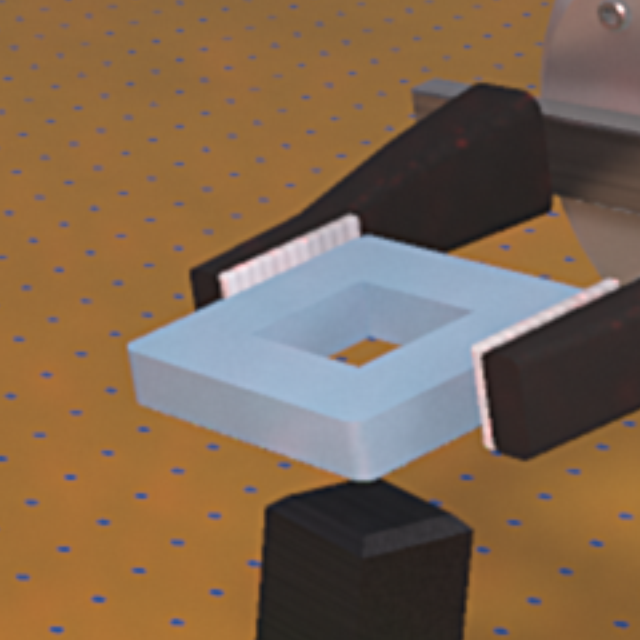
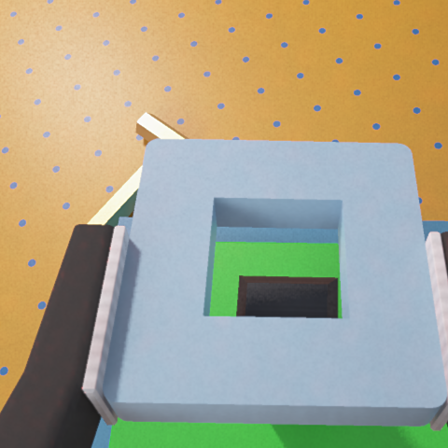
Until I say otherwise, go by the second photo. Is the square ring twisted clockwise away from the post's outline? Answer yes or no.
No
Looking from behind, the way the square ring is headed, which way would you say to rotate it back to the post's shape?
Clockwise.
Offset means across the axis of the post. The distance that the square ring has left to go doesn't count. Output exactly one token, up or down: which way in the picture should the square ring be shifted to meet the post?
down
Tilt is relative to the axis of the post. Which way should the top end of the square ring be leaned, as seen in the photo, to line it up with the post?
Left
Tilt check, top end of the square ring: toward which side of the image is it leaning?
Right
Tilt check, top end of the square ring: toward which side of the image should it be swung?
Left
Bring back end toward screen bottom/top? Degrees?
Toward screen bottom, 11°
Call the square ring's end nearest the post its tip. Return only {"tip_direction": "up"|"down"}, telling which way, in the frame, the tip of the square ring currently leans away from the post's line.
{"tip_direction": "down"}
